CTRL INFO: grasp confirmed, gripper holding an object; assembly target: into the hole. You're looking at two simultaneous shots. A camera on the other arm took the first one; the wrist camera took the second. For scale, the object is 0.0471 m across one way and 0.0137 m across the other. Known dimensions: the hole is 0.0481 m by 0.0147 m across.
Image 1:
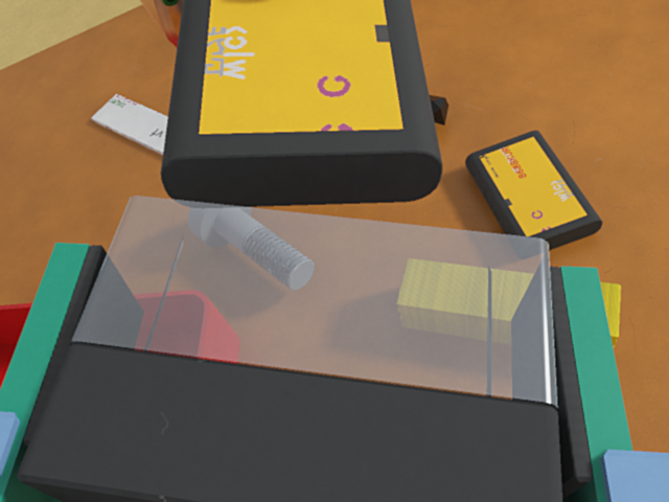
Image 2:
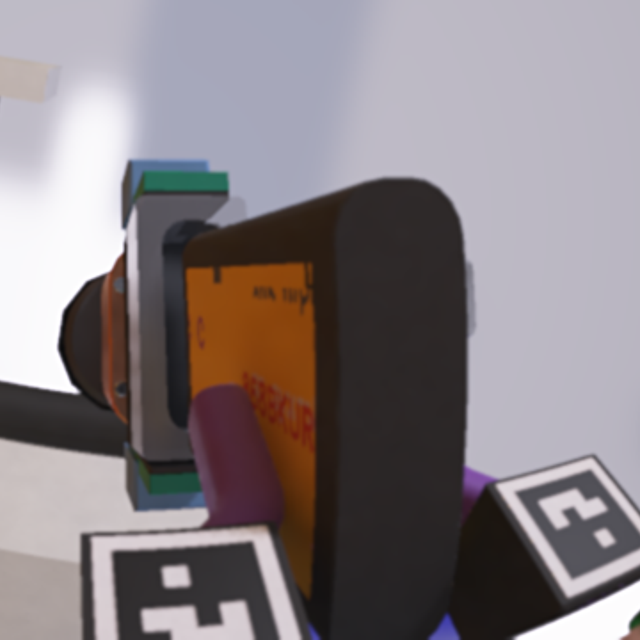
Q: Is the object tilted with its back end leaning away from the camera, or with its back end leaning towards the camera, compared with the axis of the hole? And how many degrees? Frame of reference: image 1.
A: away, 2 degrees
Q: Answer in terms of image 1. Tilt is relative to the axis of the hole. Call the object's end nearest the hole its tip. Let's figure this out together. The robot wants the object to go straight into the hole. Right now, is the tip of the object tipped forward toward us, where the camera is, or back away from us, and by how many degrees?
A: Forward toward us, 2 degrees.
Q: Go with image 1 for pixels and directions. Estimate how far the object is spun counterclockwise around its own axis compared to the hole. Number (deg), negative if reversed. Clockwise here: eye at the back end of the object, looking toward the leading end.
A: 2
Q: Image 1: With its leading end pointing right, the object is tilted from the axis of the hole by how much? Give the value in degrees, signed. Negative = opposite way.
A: 11
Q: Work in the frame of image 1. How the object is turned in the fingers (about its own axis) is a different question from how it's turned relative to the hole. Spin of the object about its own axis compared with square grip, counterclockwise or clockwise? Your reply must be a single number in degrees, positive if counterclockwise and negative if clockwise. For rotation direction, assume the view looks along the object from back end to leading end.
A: 2
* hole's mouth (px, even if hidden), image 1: [333, 265]
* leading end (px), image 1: [303, 181]
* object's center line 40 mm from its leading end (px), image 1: [298, 29]
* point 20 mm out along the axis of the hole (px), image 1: [350, 167]
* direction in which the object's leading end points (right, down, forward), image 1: [0.05, 0.84, -0.54]
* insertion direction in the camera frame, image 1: [-0.14, 0.84, -0.53]
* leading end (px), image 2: [220, 351]
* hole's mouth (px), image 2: [197, 324]
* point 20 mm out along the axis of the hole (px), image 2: [218, 311]
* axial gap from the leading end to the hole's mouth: 15 mm
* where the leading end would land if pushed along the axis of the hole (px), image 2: [204, 356]
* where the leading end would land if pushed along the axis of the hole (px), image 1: [287, 255]
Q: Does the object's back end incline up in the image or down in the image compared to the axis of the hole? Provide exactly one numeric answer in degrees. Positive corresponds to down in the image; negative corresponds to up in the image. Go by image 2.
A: 11
